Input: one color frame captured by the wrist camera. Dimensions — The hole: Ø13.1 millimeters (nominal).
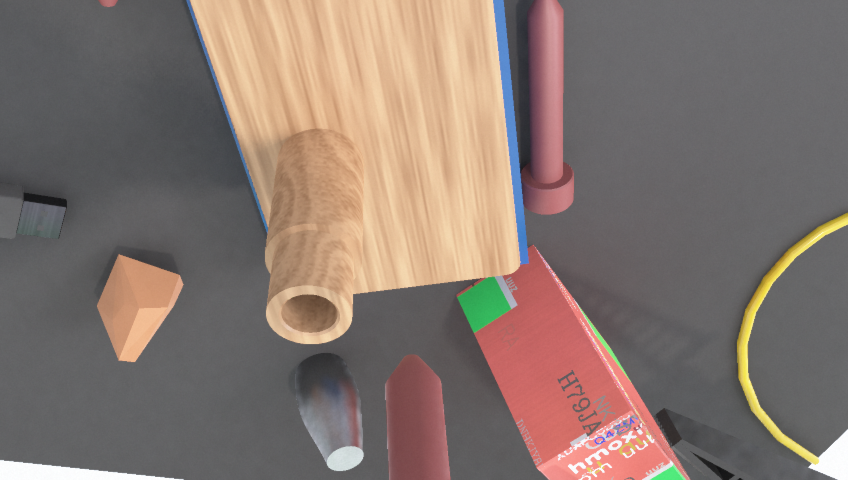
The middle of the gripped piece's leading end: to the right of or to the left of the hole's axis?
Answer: Right
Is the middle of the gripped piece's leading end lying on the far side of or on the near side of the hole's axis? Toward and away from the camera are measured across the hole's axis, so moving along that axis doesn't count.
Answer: Near side
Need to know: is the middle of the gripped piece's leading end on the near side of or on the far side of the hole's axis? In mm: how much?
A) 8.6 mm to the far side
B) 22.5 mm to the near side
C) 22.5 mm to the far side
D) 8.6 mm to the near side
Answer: B
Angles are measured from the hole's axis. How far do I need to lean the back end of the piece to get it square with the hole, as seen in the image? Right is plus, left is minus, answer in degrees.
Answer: -2°
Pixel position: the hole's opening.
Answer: (309, 315)
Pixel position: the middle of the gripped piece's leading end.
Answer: (411, 360)
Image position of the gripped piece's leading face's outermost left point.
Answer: (402, 360)
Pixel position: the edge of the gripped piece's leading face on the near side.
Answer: (412, 354)
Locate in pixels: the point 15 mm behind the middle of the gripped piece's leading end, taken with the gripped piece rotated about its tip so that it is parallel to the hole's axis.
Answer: (413, 423)
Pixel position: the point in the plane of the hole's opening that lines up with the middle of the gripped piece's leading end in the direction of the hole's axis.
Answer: (408, 247)
